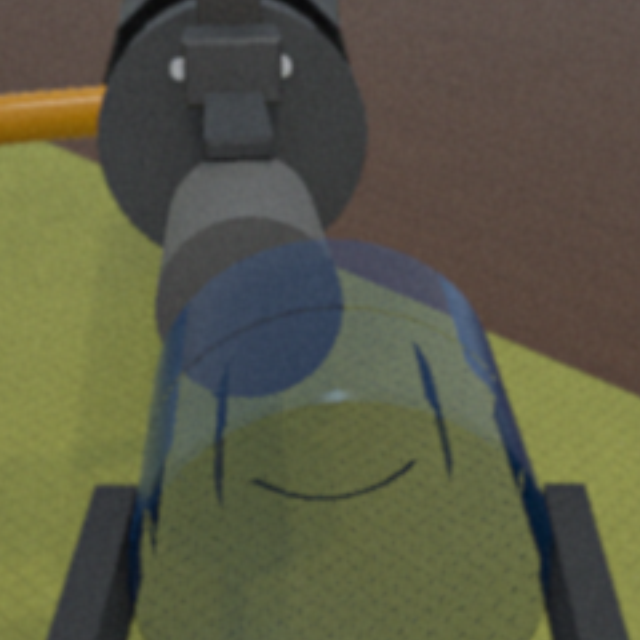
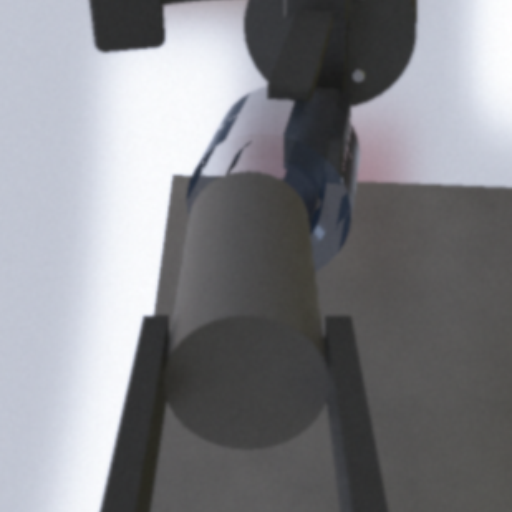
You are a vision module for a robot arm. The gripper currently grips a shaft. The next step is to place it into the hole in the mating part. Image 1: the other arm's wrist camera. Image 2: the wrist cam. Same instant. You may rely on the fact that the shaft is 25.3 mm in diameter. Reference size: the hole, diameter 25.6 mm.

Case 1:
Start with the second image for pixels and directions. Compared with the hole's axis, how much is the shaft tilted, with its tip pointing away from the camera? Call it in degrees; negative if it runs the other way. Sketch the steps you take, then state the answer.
If it were straight, the shaft would be seen about 33° from end-on
It's seen about 29° from end-on
Its rear end leans 33 - 29 = 4° towards the camera, so its tip points away from the camera
Final answer: 4

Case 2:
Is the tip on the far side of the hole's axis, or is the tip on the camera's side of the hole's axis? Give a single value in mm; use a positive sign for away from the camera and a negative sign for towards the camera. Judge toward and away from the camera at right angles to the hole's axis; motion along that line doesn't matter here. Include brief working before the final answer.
The second image: tip at (248,225), hole at (267,210)
The first image: tip at (249,308), hole at (326,395)
Let g be the gap along the axis, d the offset away from the second image's camera, and s the offset to the right in the second image
s ≈ -2.8 mm
In the second image it looks 4.3 mm out along the axis: 0.52 g + 0.85 d + 0.01 s = 4.3
In the first image it looks -9.1 mm across the axis (right is positive): 0.97 d + 0.22 s = -9.1
Solving: g = 22.6 mm, d = -8.7 mm
Final answer: -8.7

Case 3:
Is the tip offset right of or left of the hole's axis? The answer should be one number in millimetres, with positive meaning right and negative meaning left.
-2.8

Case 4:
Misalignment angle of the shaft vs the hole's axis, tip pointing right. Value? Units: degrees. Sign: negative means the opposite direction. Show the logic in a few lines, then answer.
Tip at (248,225)
30 mm back along its center line: (247,309)
If it were straight, that would be at (216,312)
The difference has a component of 28.3 px right
At about 5.69 px/mm, that's 28.3 / 5.69 = 5.0 mm
Its rear end leans asin(5.0 / 30) = 10° that way, so its tip points left
Final answer: -10

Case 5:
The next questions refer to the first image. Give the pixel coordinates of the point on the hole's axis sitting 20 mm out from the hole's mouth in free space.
(318,314)

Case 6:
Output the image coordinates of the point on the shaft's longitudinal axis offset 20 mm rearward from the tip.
(246,269)

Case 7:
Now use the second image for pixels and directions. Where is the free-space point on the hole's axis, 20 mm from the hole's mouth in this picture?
(251,255)

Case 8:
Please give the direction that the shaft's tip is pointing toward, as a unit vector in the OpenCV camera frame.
[0.02, -0.36, 0.93]

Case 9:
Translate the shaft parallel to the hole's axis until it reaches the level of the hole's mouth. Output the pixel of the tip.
(266,176)

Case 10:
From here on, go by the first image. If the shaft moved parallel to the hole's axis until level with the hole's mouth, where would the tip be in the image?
(248,397)
